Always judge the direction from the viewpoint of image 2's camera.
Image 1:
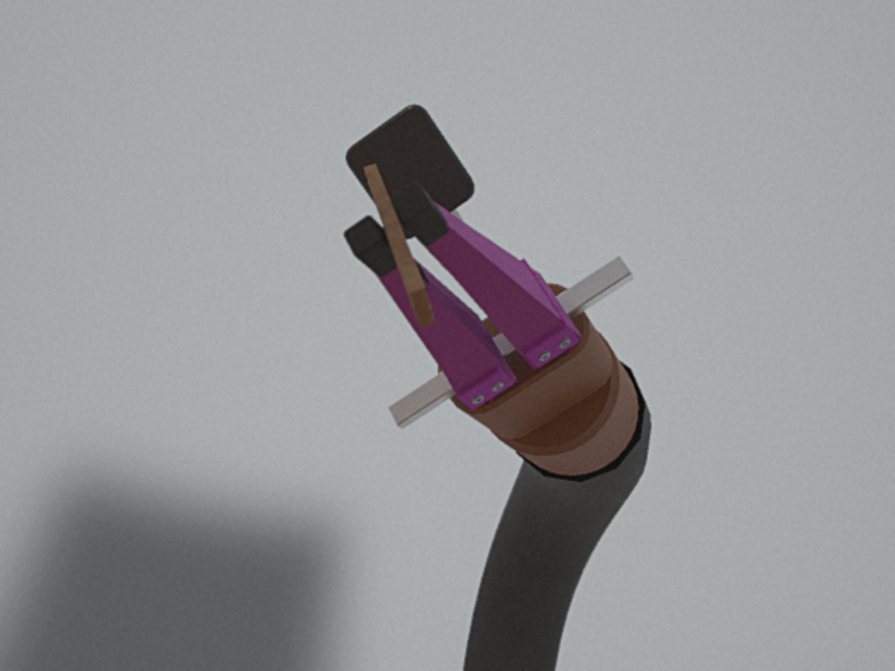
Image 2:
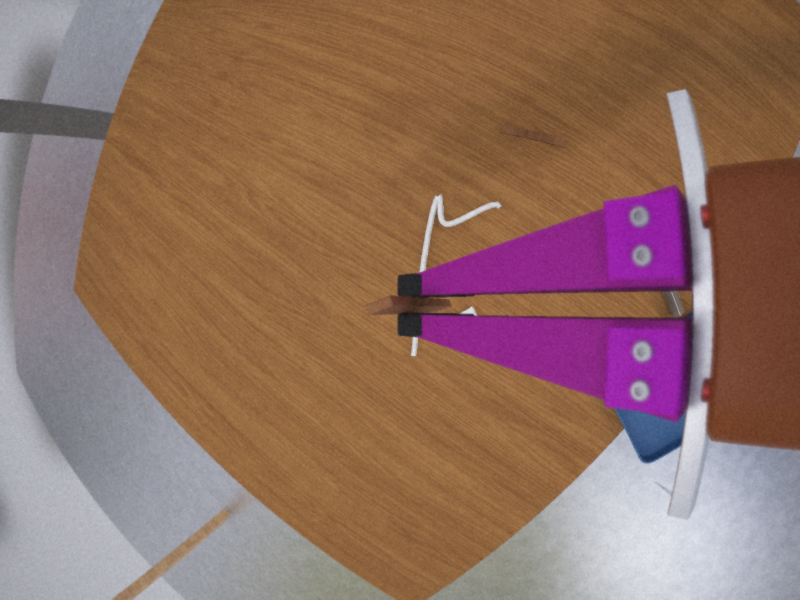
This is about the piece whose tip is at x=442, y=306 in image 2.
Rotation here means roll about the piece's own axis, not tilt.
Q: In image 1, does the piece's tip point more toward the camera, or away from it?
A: toward
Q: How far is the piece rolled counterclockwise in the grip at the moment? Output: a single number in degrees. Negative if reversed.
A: 19
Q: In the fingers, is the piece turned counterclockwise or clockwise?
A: counterclockwise
